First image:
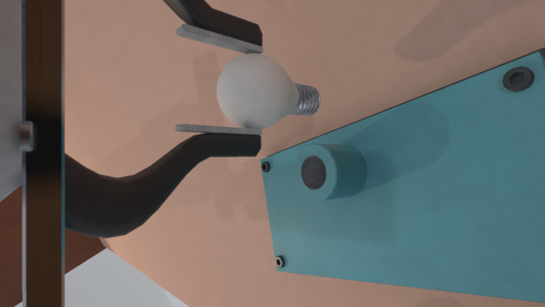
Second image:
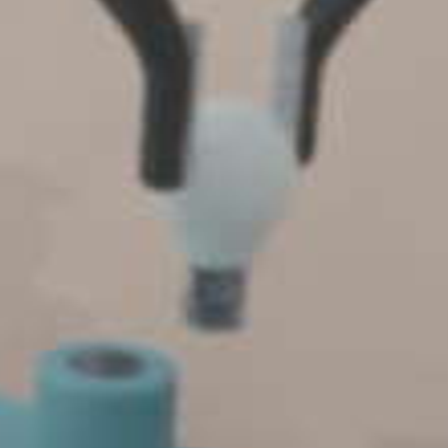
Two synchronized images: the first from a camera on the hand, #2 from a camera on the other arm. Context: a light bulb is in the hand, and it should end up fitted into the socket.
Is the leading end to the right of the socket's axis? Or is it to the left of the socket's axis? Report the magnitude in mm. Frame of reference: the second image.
Right, 17 mm

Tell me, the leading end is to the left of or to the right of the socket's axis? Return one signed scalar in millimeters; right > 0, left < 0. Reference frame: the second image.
17

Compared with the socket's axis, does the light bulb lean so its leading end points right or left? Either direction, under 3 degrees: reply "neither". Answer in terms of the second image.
neither

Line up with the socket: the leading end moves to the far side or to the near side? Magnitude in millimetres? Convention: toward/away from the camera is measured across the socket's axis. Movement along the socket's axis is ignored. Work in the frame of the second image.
Near side, 22 mm

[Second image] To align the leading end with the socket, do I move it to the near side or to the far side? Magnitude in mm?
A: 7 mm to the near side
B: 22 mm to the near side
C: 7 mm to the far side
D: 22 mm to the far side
B
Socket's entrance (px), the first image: [313, 172]
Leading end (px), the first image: [309, 101]
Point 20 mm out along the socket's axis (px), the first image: [273, 175]
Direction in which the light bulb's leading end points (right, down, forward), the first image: [0.78, 0.00, 0.63]
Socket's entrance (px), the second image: [107, 363]
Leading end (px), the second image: [212, 323]
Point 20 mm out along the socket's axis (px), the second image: [114, 240]
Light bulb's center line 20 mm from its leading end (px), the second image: [220, 212]
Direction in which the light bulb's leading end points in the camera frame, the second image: [-0.08, 0.95, 0.29]
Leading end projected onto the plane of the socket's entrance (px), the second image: [211, 324]
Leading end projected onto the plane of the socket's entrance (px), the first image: [310, 101]
